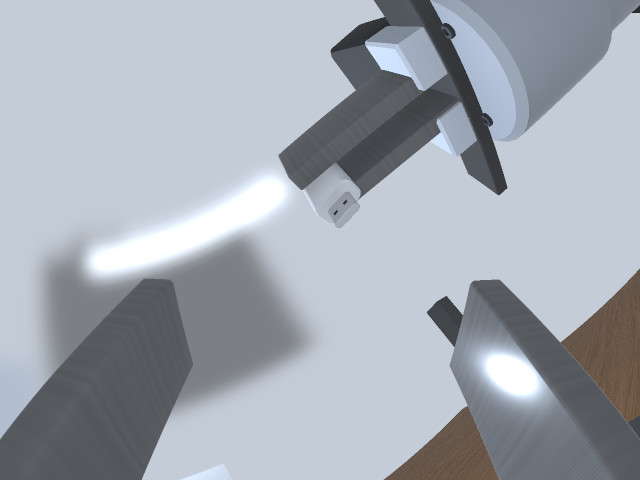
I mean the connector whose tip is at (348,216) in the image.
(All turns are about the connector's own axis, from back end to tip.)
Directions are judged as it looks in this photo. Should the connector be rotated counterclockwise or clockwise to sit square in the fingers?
clockwise
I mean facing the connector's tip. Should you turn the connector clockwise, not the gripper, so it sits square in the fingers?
yes
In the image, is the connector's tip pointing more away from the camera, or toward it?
toward
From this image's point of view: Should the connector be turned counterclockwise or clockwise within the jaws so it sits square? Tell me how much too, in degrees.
clockwise, 9 deg
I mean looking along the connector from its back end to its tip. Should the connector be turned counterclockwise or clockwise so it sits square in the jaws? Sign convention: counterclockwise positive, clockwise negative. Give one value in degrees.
9
